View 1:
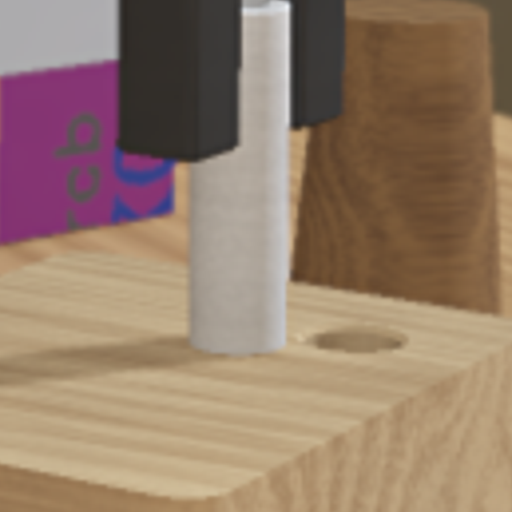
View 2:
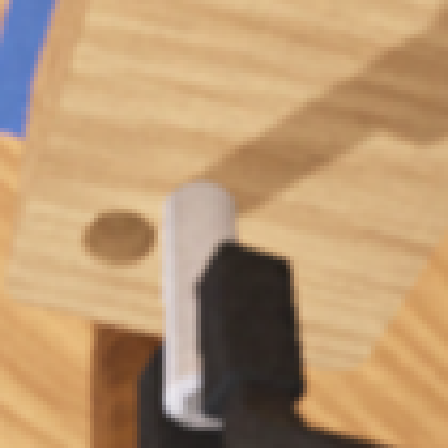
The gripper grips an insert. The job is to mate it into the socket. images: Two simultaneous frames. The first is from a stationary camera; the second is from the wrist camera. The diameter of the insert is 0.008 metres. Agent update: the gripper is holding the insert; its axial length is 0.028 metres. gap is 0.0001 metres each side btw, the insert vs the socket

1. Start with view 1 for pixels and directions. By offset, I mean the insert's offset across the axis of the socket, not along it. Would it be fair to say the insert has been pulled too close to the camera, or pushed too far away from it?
pulled
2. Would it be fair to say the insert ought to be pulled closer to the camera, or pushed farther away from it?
pushed
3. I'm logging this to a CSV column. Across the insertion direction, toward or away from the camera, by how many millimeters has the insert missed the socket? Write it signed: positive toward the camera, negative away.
3.3
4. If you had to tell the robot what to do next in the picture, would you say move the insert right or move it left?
I'd say move it right.
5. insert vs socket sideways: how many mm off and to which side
9.4 mm, left
